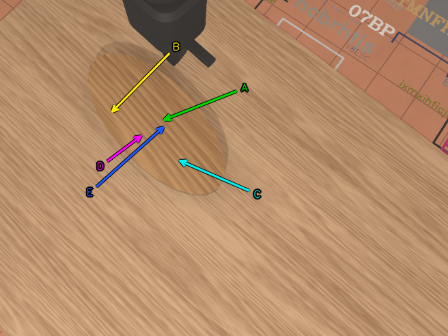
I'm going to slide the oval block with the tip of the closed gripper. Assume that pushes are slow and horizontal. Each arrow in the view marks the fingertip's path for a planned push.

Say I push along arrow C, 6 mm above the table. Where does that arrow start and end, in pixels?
From (248, 190) to (180, 160)

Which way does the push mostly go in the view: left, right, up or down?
left

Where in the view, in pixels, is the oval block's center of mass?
(154, 122)

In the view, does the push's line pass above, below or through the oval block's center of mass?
Below it

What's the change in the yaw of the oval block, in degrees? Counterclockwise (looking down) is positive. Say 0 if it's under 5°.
-11
